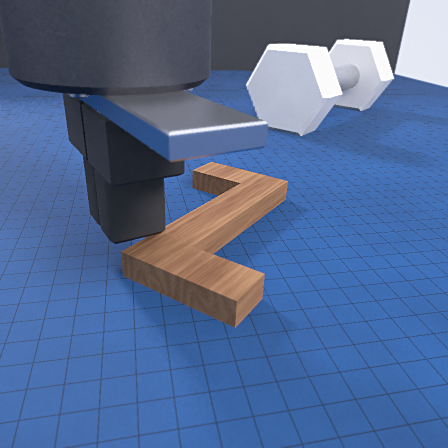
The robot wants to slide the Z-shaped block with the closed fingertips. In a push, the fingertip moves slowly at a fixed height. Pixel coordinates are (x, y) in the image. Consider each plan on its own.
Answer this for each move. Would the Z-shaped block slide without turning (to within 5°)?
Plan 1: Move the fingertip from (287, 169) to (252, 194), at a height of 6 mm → Yes
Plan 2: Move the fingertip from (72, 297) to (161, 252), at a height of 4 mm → Yes
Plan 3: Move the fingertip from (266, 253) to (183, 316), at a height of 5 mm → No
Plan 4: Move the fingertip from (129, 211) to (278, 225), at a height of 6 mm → No
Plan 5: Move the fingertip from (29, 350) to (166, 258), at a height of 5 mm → Yes
